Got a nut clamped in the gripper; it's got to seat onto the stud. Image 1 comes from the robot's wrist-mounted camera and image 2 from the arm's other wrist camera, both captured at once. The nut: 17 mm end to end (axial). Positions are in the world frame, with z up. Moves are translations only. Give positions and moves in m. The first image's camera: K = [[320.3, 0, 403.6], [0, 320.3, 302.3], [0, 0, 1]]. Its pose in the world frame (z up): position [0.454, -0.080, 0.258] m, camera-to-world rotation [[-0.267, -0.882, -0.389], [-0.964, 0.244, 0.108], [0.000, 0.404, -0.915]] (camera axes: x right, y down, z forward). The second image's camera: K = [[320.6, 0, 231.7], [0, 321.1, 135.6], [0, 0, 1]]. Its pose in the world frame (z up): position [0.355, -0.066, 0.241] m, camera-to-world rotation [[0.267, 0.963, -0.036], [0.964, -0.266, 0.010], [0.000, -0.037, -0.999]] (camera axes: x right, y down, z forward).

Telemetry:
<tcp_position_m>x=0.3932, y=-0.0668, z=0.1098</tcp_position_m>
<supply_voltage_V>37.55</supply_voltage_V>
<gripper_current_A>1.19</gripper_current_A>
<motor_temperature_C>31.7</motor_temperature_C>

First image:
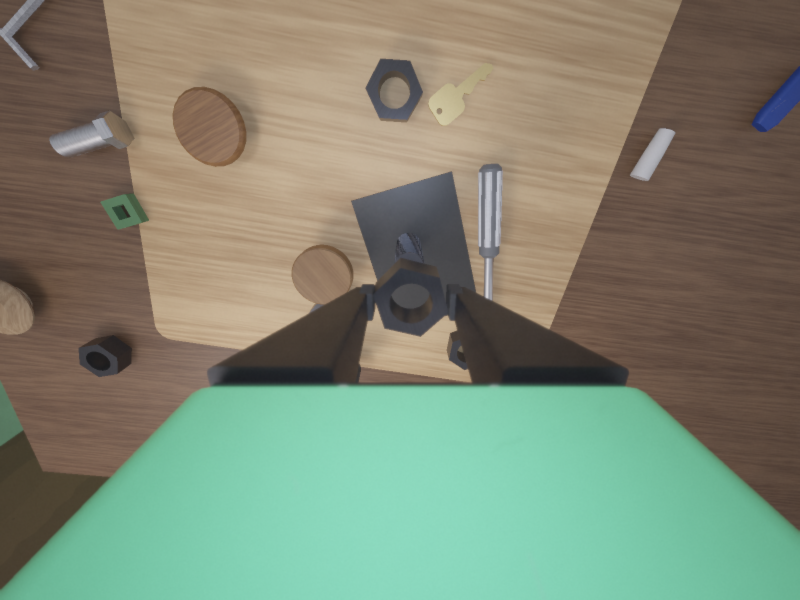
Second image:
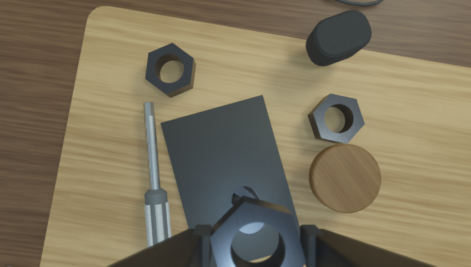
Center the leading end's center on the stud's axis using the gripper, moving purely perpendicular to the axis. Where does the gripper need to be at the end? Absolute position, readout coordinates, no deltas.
x=0.3931, y=-0.0670, z=0.1098
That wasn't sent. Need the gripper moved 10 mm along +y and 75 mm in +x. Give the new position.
x=0.4682, y=-0.0568, z=0.1098
